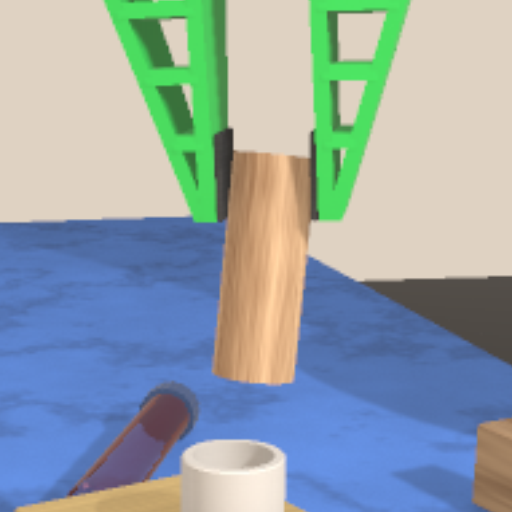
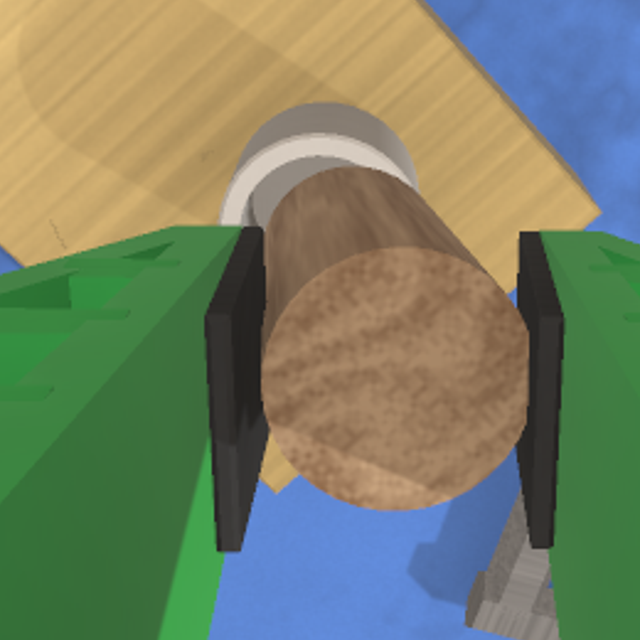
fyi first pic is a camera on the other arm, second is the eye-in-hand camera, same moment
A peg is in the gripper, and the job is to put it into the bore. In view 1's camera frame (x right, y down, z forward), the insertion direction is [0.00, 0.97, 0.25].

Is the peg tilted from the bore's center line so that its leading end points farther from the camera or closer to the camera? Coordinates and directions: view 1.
closer
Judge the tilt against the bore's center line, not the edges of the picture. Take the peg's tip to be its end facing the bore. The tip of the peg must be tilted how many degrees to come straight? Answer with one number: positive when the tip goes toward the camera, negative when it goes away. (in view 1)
-6°
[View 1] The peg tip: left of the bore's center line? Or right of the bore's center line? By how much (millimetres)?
4 mm right
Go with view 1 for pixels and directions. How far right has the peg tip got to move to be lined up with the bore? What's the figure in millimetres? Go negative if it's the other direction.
-4
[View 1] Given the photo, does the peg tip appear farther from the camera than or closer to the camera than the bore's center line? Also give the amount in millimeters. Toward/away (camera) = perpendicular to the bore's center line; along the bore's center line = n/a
2 mm farther
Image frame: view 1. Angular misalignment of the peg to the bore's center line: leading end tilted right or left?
left
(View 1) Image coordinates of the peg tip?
[253, 376]
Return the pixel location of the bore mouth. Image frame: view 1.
[233, 454]
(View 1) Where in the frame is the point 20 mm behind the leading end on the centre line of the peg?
[263, 277]
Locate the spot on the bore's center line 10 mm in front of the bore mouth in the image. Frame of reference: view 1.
[234, 408]
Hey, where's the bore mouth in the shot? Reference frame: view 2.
[322, 234]
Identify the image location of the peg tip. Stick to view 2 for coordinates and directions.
[353, 255]
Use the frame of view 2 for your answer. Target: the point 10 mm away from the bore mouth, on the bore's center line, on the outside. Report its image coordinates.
[319, 262]
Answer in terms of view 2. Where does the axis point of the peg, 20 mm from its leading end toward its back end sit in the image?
[370, 298]
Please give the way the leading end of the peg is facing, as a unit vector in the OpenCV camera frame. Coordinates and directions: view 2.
[-0.22, -0.22, 0.95]
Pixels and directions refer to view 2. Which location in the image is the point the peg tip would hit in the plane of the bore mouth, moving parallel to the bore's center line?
[355, 211]
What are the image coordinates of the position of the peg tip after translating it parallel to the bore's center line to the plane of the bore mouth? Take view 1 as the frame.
[251, 451]
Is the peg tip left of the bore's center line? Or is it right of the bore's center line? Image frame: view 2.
right
